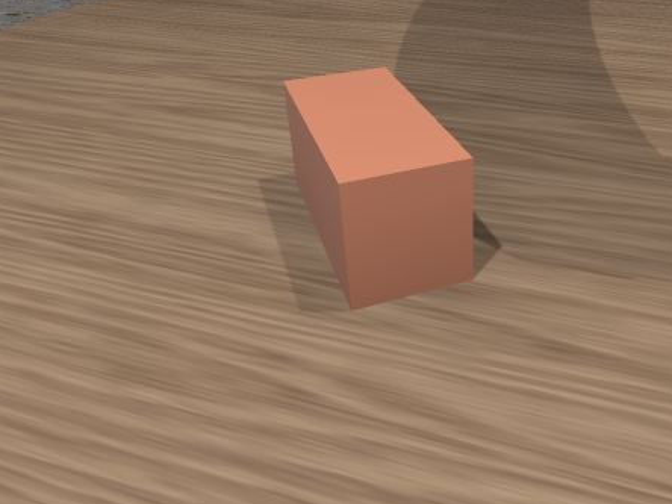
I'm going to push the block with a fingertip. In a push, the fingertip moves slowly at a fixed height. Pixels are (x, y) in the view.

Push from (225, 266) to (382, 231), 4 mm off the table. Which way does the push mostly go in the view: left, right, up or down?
right

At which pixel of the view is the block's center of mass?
(370, 172)

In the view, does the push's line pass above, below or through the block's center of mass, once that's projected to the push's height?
Below it

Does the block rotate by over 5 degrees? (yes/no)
yes
